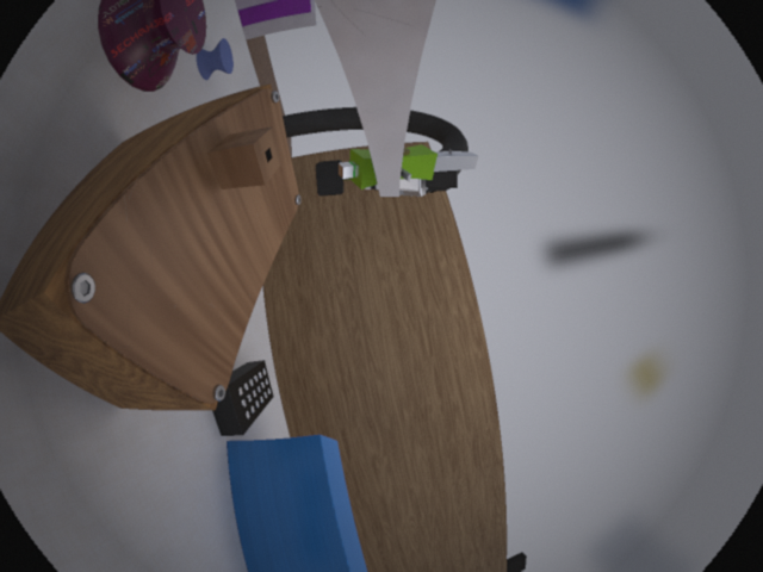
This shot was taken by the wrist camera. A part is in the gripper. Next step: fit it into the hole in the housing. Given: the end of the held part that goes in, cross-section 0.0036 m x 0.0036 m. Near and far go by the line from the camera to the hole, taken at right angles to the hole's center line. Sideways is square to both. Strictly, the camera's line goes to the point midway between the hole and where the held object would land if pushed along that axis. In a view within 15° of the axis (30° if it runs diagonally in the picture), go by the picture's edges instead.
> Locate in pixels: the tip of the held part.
(340,170)
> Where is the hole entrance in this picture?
(268,154)
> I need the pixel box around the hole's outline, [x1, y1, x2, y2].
[264, 146, 272, 163]
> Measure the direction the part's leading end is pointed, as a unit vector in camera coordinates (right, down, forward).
[-0.86, 0.30, -0.41]
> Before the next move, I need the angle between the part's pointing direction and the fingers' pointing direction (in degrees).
104°
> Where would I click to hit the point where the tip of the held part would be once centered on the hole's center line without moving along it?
(342,149)
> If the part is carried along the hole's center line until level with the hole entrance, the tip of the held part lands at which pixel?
(265,174)
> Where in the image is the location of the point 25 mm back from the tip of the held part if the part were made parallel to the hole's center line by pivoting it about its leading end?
(429,173)
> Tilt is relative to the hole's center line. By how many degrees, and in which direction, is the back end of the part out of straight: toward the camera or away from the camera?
35°, away from the camera
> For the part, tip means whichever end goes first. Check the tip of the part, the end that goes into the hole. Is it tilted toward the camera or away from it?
Toward the camera
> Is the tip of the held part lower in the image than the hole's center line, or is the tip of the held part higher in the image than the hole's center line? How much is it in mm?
lower, 6.2 mm
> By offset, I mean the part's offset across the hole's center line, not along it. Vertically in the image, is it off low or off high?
Low
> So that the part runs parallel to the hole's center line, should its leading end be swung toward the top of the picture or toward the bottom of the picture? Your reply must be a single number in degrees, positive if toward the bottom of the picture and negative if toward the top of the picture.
-6
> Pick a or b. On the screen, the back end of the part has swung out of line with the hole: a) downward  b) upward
b
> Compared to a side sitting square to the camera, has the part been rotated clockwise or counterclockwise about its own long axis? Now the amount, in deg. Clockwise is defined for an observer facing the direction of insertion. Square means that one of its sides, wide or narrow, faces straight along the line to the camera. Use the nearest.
Can't tell exactly from this view: probably between 3° clockwise and 43° counterclockwise. I'd look again from closer, or from another side.
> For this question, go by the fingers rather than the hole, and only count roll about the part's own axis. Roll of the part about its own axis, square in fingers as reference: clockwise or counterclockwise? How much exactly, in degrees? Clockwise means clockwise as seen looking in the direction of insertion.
Unclear from this view: somewhere between 37° clockwise and 9° counterclockwise. A closer look or another angle would help.
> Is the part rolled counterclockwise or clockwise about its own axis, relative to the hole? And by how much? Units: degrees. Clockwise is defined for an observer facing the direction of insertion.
Unclear from this view: probably between 27° clockwise and 19° counterclockwise. I'd look again from closer, or from another side.
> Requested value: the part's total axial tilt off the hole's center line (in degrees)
35°
